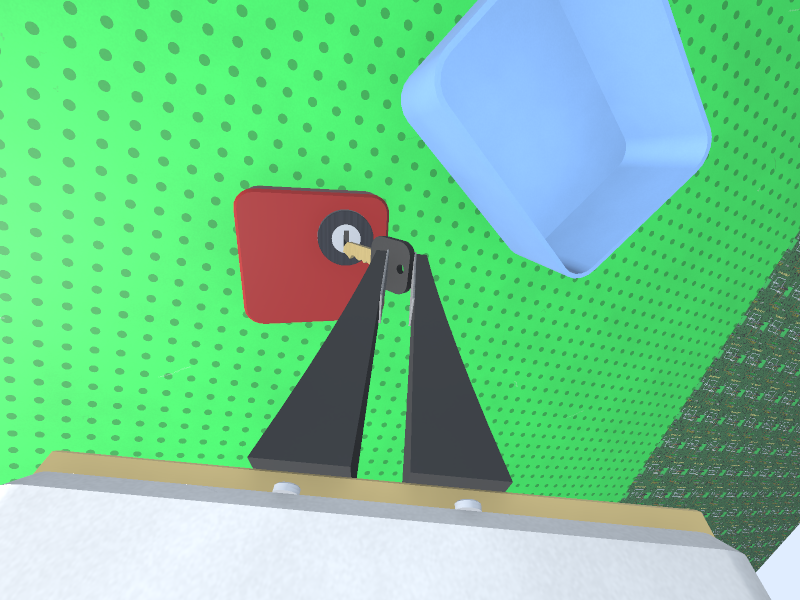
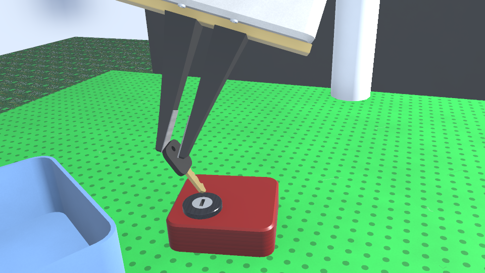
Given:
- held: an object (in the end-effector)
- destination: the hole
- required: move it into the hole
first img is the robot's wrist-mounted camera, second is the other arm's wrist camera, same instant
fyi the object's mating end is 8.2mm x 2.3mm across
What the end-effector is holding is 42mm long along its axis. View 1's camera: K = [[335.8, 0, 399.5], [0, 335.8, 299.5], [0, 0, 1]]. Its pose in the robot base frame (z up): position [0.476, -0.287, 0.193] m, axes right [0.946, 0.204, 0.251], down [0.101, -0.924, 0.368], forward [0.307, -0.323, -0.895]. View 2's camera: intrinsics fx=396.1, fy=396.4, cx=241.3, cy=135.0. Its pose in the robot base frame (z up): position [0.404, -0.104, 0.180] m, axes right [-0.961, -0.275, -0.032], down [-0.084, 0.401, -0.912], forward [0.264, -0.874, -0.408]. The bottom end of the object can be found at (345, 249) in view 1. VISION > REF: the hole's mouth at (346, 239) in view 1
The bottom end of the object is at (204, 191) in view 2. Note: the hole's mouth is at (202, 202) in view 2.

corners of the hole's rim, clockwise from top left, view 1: (343, 230), (348, 230), (348, 247), (343, 247)
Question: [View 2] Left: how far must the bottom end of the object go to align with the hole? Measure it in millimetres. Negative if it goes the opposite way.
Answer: 2.1
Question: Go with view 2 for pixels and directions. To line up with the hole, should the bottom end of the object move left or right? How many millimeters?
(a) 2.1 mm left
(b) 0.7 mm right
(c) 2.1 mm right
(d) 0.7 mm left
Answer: a
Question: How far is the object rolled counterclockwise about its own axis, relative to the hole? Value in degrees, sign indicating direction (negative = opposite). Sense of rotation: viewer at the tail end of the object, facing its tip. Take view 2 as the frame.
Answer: -2
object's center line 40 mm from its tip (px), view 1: (407, 270)
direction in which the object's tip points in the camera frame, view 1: [-0.74, -0.31, 0.60]
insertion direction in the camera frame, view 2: [0.03, 0.91, 0.41]
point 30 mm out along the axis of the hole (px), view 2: (198, 164)
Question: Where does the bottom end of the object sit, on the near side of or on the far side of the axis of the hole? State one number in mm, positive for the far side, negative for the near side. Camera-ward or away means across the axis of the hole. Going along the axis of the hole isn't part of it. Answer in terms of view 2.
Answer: 3.0
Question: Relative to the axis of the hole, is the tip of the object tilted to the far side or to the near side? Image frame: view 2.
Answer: near side
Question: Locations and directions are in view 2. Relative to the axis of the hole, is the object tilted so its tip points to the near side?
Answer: yes
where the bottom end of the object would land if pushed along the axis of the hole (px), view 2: (205, 199)
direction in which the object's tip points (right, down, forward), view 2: [0.56, 0.79, 0.25]
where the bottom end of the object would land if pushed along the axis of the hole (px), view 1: (343, 245)
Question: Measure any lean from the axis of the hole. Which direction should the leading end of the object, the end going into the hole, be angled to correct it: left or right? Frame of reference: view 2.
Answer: left
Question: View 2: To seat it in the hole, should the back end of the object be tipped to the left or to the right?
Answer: right
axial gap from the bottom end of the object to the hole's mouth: 6.8 mm
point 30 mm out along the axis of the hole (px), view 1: (354, 253)
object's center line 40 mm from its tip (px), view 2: (169, 146)
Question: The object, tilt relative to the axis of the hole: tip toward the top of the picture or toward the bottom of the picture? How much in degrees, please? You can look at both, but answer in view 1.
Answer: up, 3°
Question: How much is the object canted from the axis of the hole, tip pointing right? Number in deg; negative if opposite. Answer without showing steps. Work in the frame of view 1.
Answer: -33
